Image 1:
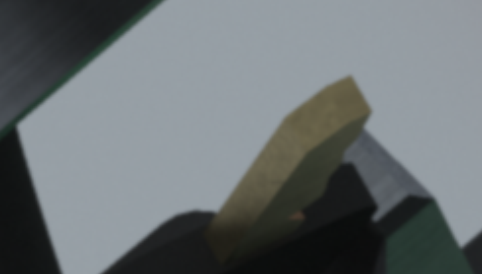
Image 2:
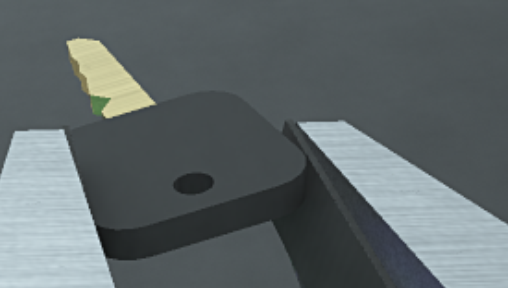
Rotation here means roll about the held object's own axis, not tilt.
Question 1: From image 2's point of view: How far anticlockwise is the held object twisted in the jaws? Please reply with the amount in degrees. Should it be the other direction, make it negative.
13.0
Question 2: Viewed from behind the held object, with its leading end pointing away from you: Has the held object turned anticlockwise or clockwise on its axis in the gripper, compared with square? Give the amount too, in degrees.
13.0° anticlockwise
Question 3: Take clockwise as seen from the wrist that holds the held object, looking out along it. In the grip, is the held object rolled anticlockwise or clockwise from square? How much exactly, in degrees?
13.0° anticlockwise
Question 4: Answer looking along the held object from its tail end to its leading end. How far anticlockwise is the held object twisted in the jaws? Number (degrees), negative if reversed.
13.0
